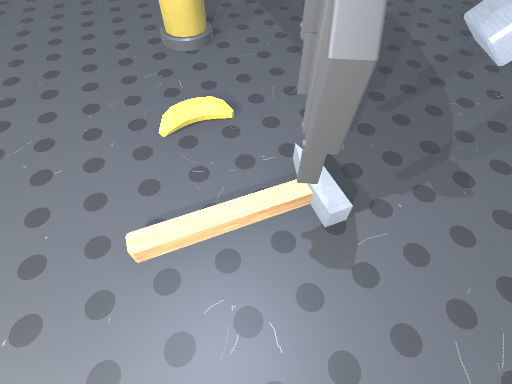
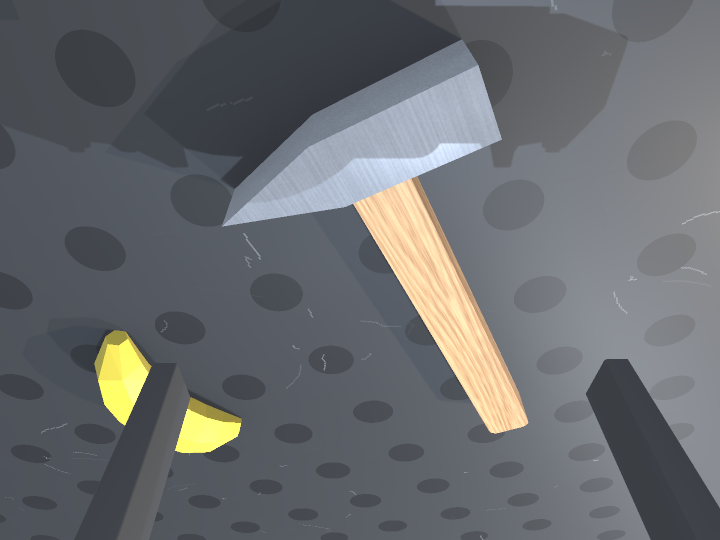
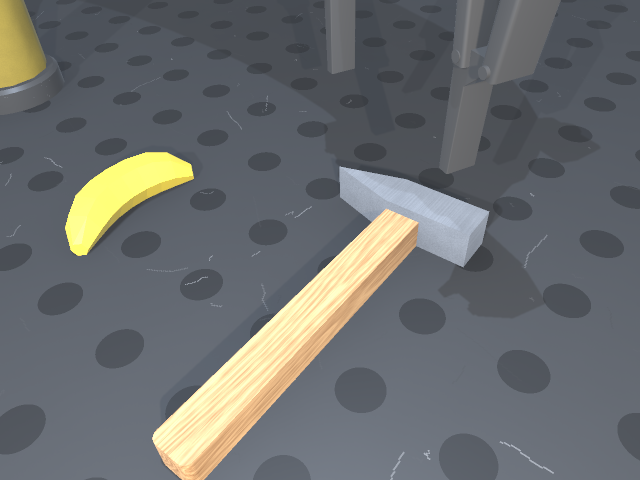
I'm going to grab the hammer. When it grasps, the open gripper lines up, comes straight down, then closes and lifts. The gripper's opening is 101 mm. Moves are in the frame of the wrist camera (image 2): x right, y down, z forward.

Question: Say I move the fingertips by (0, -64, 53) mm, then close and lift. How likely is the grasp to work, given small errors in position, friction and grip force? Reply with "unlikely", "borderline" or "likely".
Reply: borderline

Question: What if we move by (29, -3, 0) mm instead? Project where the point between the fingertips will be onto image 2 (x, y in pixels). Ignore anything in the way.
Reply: (509, 367)

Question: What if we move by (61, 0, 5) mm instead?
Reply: (627, 374)

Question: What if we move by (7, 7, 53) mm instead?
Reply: (400, 363)

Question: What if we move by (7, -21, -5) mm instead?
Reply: (423, 293)

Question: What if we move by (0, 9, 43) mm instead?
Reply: (382, 377)

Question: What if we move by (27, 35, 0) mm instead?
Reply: (502, 521)

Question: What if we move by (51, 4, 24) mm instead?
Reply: (558, 375)
